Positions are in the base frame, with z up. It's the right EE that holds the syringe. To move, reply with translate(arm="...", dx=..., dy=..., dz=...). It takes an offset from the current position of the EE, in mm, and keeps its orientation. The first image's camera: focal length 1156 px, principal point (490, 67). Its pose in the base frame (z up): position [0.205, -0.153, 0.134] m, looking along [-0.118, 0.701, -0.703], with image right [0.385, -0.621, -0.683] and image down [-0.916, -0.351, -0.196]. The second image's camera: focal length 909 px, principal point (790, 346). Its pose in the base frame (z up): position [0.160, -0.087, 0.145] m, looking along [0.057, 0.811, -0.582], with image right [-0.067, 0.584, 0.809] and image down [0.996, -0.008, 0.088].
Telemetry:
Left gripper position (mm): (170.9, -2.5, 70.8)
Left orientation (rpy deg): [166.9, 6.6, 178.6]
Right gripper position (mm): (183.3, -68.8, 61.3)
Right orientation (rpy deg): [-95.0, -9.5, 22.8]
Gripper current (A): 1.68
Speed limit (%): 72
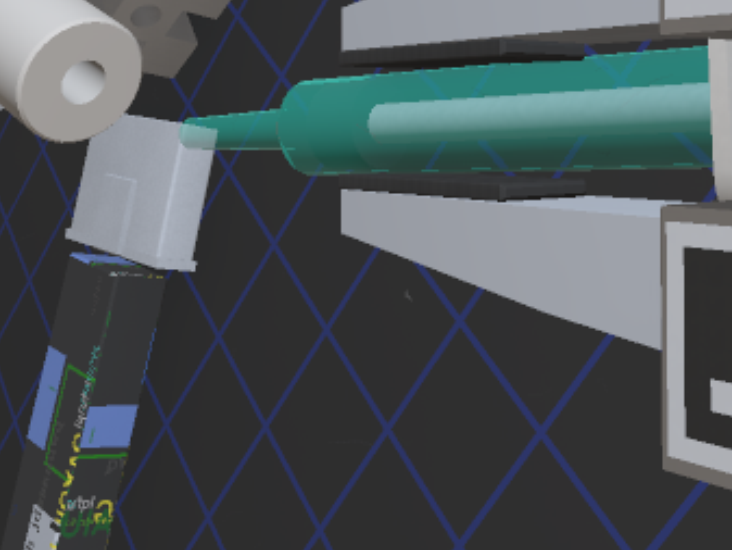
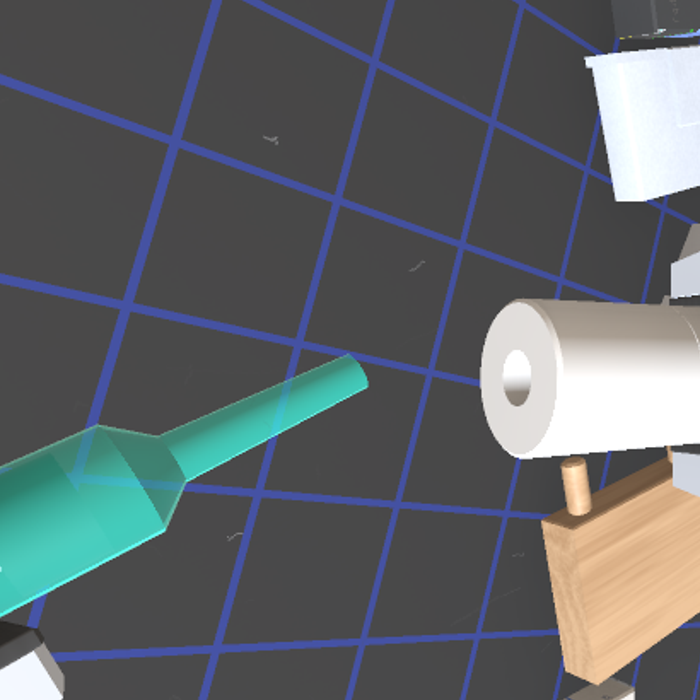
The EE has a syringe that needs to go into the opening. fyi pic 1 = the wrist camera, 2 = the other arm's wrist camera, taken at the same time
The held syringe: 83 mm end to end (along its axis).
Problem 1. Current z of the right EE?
61.3 mm
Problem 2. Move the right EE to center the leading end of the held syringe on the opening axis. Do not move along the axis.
translate(arm="right", dx=0.2, dy=-1.0, dz=6.7)
